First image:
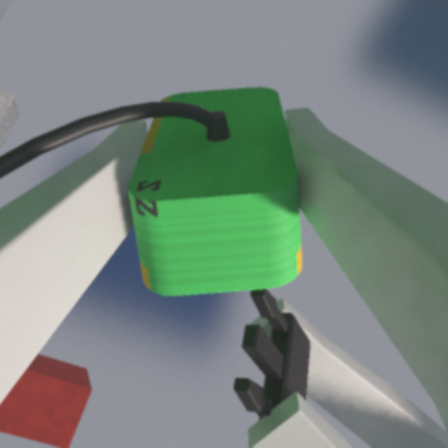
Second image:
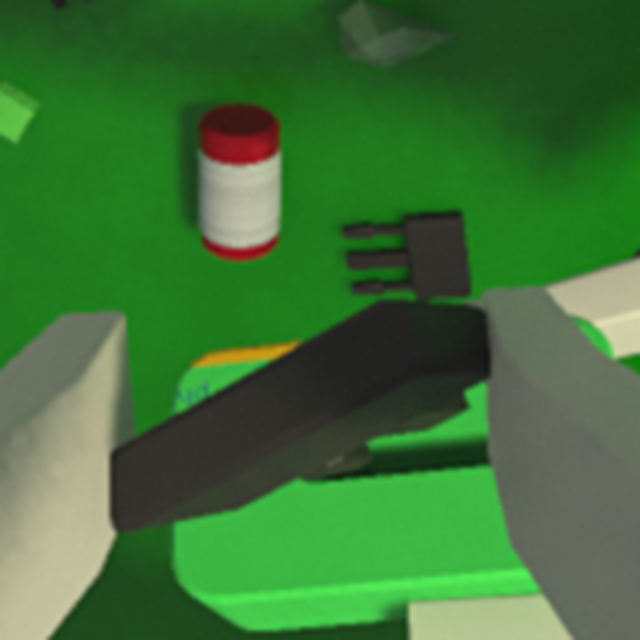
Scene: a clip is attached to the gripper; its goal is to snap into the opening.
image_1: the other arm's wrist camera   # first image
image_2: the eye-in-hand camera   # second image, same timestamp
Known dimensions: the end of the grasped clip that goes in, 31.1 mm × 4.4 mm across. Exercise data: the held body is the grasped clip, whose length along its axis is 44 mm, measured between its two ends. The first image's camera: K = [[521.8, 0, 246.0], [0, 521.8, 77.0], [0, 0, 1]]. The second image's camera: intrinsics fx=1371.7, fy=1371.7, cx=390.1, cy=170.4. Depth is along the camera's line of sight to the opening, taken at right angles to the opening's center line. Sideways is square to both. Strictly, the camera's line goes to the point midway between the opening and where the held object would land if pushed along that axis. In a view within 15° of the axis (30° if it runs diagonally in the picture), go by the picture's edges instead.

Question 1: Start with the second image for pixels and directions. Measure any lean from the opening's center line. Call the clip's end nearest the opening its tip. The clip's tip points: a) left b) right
b

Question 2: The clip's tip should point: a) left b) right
a

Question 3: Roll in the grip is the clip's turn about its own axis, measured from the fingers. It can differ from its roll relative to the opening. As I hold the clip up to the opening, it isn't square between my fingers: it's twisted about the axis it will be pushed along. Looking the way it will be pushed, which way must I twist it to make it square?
Clockwise

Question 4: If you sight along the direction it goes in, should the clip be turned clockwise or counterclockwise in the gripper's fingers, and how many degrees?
Clockwise, 22 degrees

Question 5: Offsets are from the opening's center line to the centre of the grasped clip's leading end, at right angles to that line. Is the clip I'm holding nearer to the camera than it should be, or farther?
It's nearer than it should be.

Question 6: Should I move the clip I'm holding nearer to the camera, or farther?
I should move it farther.

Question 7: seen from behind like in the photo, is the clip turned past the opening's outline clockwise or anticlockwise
anticlockwise

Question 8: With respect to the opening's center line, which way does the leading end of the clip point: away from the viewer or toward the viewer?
away

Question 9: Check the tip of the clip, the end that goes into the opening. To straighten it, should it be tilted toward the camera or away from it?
Toward the camera

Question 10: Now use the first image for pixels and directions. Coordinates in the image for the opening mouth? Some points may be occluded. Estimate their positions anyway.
[226, 218]

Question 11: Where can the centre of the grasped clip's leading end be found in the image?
[250, 334]

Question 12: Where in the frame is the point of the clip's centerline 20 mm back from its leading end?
[272, 364]

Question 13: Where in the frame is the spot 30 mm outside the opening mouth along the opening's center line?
[235, 308]

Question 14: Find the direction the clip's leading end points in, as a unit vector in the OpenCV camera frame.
[-0.34, -0.73, -0.59]

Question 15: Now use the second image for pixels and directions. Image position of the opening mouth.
[417, 454]

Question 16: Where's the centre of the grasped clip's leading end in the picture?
[442, 402]

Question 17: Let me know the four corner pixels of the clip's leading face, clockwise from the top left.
[338, 436], [537, 331], [553, 366], [353, 470]

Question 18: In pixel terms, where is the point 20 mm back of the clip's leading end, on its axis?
[366, 409]

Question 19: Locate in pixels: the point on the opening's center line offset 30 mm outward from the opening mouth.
[386, 385]

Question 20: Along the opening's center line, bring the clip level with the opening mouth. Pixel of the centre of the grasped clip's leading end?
[468, 476]

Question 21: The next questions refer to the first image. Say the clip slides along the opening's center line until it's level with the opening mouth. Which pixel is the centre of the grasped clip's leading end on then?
[240, 232]
